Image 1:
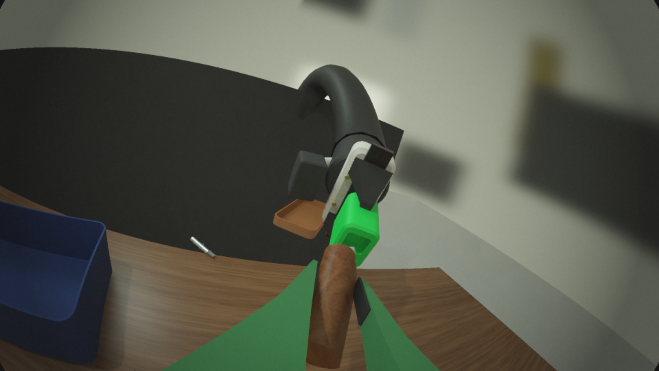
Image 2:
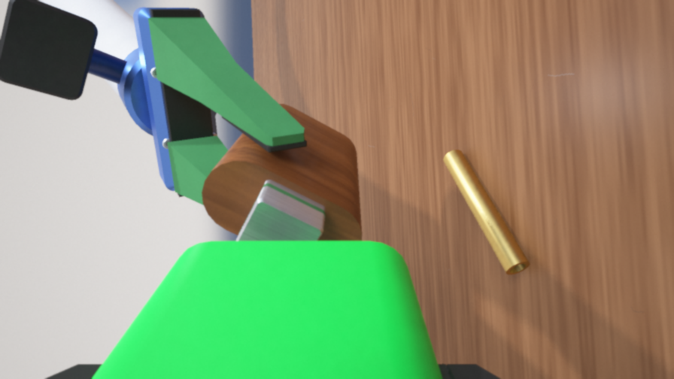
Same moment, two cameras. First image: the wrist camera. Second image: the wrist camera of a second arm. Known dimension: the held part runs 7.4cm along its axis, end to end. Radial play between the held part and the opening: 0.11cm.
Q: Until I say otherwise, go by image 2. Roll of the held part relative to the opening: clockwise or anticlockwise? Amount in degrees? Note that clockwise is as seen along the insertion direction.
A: 29° anticlockwise
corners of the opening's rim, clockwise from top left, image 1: (348, 231), (371, 240), (360, 255), (339, 247)
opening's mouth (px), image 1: (355, 244)
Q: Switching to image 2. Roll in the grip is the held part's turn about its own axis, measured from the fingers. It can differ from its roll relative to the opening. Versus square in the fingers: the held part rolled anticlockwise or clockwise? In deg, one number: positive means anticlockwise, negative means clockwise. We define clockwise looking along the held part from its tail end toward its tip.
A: +28
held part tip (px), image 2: (276, 242)
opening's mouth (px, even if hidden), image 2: (263, 301)
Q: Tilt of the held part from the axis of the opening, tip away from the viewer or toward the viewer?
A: away
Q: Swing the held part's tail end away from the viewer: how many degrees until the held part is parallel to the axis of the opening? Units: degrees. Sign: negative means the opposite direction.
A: +4
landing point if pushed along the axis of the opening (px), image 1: (346, 242)
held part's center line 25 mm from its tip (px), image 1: (337, 282)
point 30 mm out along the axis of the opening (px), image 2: (282, 234)
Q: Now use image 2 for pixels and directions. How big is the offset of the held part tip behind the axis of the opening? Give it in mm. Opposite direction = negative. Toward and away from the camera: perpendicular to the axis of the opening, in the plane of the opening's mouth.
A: -6.7
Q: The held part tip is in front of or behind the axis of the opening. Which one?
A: in front
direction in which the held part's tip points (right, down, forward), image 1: [0.21, -0.49, 0.85]
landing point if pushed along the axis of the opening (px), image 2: (267, 271)
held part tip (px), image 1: (344, 254)
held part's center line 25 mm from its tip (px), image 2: (290, 195)
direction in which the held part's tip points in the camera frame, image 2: [-0.02, 0.40, -0.92]
